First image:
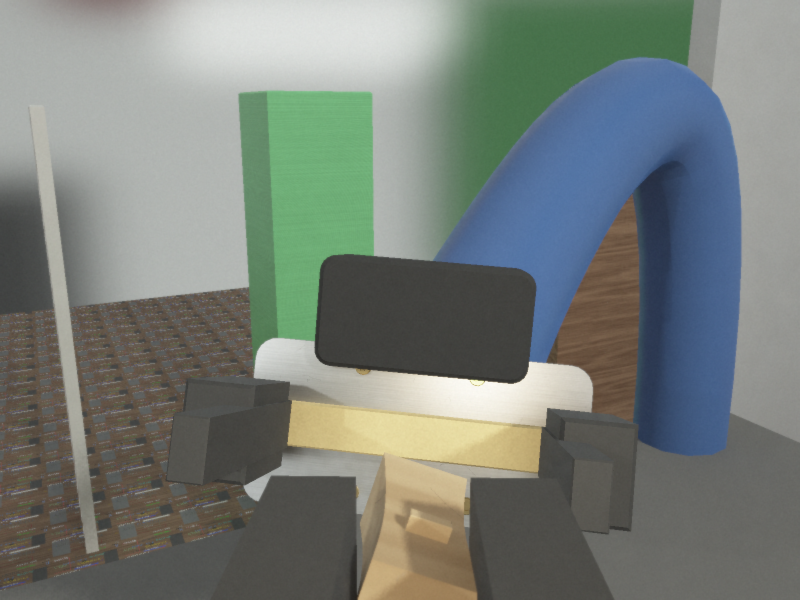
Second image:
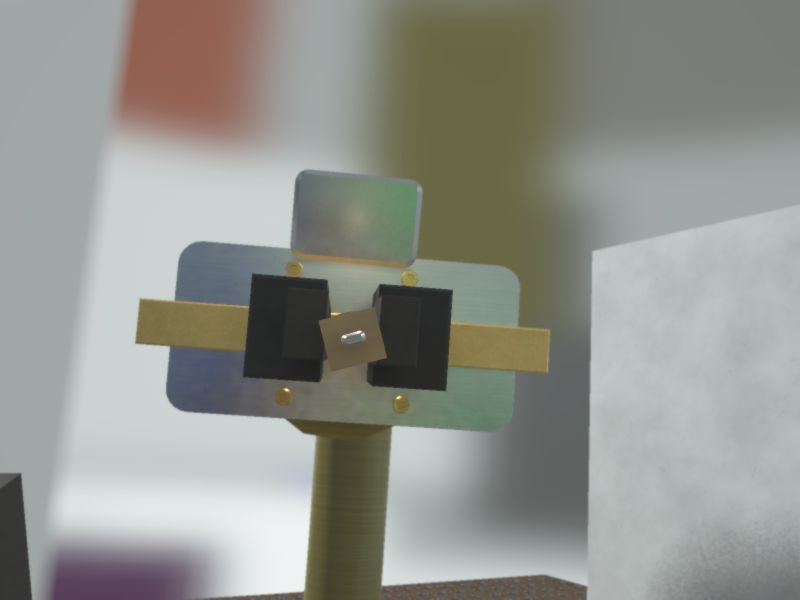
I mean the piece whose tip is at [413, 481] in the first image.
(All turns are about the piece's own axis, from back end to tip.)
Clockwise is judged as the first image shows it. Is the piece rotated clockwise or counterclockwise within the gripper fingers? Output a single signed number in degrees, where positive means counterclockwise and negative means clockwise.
-18.3
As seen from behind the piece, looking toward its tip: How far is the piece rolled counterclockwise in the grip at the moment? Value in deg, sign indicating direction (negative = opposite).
-18.3
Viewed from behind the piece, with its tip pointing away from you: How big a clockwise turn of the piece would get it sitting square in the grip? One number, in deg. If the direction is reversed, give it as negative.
-18.3
